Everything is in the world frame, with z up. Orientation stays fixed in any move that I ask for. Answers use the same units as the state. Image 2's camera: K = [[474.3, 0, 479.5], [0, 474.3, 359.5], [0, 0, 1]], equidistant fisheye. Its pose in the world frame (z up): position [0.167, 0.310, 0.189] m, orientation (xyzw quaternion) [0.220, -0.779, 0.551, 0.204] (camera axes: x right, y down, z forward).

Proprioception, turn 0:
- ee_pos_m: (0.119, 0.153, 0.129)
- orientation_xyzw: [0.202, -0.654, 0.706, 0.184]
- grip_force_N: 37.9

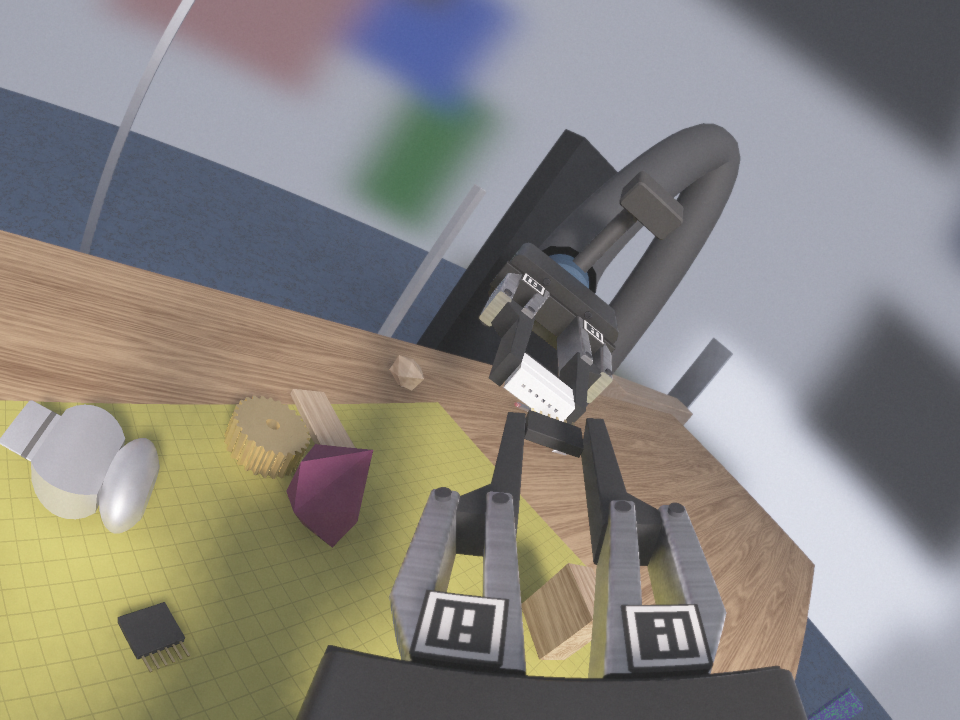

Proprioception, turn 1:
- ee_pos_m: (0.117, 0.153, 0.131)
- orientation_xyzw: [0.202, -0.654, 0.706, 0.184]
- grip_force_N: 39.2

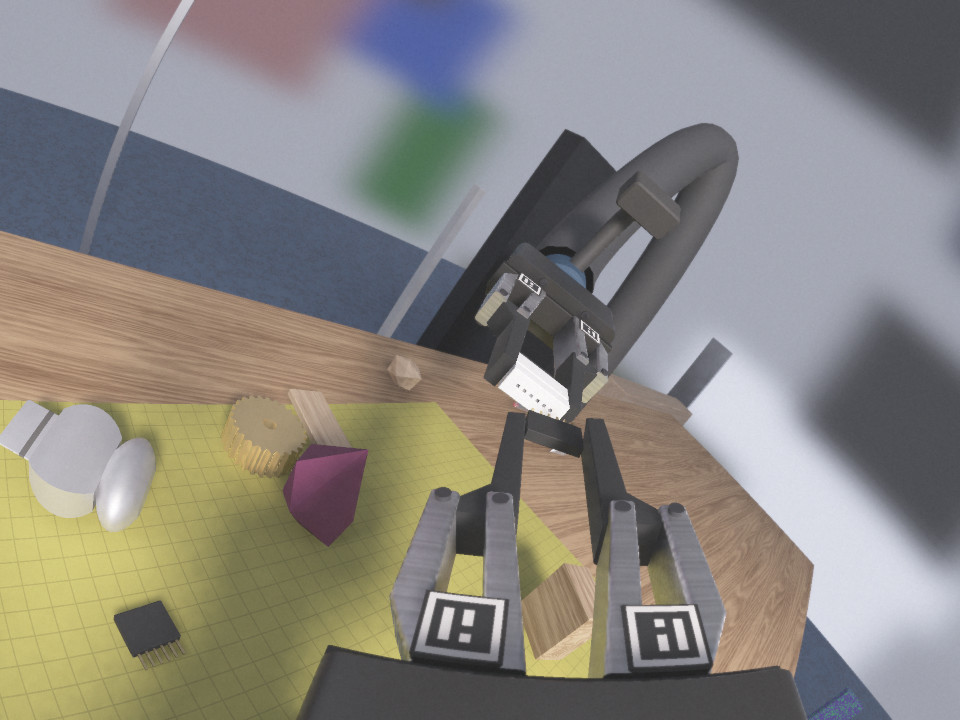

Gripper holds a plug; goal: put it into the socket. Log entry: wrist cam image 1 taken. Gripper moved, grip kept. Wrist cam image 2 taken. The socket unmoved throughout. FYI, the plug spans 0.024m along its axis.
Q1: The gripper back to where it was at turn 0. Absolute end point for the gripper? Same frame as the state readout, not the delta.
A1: (0.119, 0.153, 0.129)
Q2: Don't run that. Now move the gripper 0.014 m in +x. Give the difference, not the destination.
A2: (0.014, 0.000, 0.000)
